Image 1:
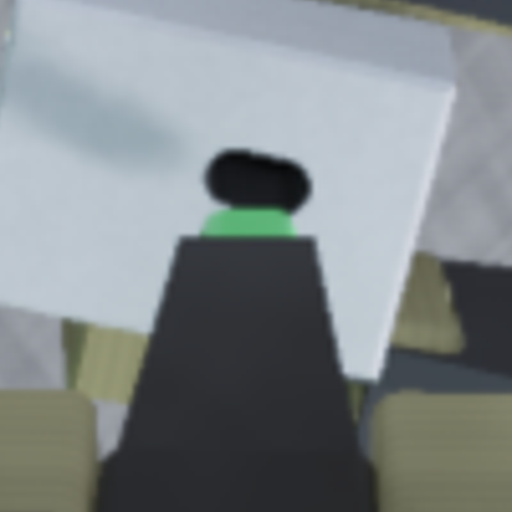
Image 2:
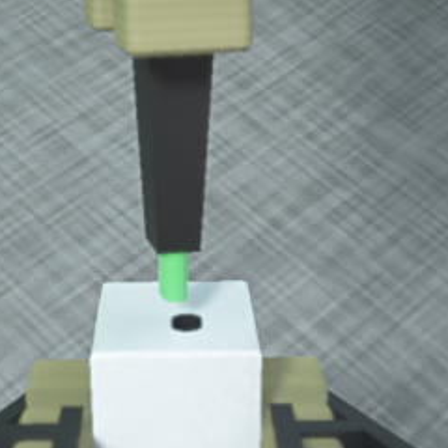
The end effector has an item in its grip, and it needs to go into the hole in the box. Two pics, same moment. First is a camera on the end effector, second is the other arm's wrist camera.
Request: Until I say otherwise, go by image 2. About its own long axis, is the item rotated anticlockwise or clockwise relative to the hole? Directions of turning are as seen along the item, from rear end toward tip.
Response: anticlockwise
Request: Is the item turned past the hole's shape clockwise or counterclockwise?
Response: counterclockwise
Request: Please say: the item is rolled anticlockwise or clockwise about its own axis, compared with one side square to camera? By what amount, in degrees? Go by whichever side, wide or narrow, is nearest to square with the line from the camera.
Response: anticlockwise, 12°
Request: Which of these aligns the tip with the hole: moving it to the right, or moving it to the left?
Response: right
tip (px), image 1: (248, 231)
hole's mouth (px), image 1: (257, 183)
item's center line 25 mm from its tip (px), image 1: (239, 476)
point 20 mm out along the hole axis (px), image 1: (258, 367)
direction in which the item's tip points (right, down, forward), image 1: [0.02, -0.40, 0.91]
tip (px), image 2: (172, 295)
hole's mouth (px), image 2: (186, 322)
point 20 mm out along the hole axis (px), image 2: (184, 126)
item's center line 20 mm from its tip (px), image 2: (171, 96)
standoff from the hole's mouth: 3 mm
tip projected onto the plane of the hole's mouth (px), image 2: (173, 322)
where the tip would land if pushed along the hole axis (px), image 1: (248, 208)
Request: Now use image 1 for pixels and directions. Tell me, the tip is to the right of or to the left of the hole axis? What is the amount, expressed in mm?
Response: 0 mm
